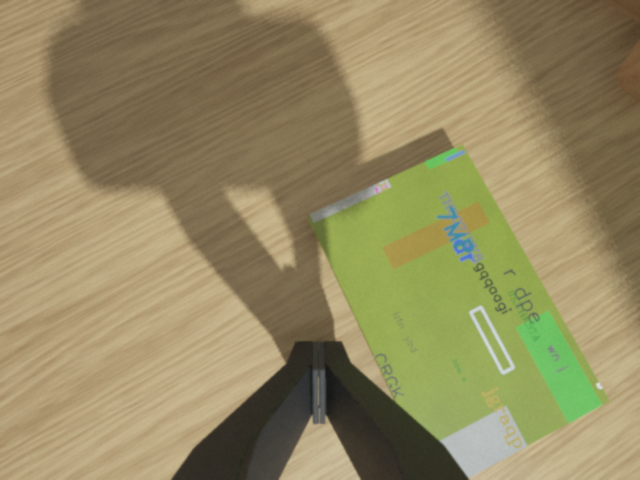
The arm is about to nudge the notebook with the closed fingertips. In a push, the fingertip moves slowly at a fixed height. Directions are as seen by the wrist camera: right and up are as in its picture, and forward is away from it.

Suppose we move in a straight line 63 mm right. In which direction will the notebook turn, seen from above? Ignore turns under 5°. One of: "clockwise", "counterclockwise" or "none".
counterclockwise

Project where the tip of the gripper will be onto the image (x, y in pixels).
[456, 364]

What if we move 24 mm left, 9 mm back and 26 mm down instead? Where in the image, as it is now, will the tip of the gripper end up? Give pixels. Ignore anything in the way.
[262, 434]

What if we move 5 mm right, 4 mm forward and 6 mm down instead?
[328, 373]

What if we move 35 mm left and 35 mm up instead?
[241, 288]
